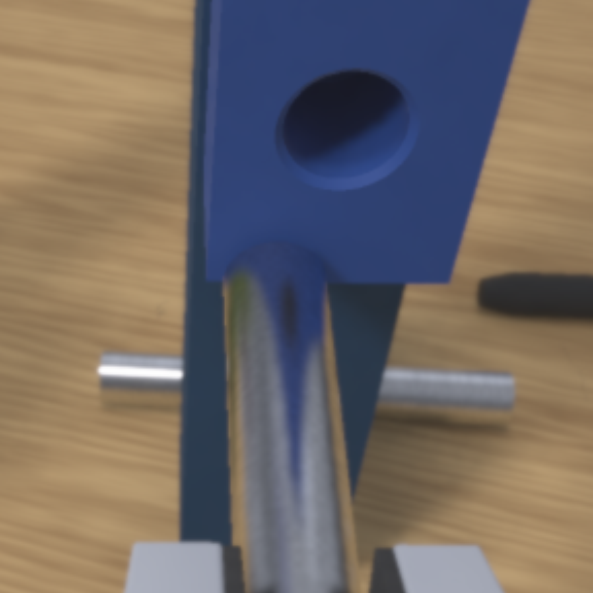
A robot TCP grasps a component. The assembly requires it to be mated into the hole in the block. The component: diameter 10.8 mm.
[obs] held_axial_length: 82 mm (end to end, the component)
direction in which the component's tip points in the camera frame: [0.00, -0.82, 0.58]
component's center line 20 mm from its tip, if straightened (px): [286, 424]
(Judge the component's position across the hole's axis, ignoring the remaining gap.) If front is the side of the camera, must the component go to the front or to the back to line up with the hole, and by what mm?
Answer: To the front, 16.6 mm.
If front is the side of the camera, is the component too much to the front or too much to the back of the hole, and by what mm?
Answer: Too much to the back, 16.6 mm.
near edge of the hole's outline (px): [342, 77]
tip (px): [274, 279]
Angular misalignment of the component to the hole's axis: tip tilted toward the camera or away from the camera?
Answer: toward
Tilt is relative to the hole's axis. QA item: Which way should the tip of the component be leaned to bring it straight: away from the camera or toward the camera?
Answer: The tip should be leaned 3.1° away from the camera.
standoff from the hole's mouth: 0.4 mm
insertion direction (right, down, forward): [0.00, -0.78, 0.62]
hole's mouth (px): [346, 132]
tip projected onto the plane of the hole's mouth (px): [274, 276]
